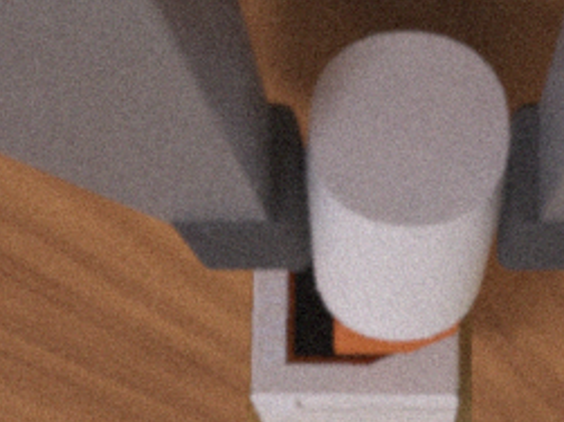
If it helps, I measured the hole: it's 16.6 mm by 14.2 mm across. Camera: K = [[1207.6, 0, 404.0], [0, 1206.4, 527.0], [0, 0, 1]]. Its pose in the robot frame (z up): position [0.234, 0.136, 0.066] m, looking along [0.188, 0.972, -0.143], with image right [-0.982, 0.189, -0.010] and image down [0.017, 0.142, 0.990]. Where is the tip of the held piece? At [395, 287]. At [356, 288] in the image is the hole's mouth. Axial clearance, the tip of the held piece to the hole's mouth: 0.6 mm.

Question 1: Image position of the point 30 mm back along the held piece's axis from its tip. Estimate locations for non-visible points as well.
[406, 164]
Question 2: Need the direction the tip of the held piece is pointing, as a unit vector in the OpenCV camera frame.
[-0.04, 0.18, 0.98]
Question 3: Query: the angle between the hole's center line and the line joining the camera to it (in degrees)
20°
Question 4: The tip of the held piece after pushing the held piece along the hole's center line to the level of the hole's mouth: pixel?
[396, 289]
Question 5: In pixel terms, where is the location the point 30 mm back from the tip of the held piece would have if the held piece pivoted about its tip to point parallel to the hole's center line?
[393, 174]
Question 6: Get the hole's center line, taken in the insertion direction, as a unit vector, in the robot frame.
[0.19, 0.98, 0.00]
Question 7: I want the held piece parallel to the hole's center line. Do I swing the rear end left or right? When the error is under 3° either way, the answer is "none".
none
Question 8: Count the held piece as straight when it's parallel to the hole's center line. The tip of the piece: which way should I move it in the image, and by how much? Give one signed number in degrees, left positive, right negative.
-2°
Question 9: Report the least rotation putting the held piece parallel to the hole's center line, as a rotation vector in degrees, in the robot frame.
[-2, 0, 2]
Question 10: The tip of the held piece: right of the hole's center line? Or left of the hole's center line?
right
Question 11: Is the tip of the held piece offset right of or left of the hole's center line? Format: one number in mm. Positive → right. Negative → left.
5
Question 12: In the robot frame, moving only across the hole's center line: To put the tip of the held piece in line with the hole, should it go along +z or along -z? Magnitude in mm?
0 mm
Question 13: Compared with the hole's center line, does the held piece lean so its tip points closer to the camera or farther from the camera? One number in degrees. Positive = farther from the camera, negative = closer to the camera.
-2
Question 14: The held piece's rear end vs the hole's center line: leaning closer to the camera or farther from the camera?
farther
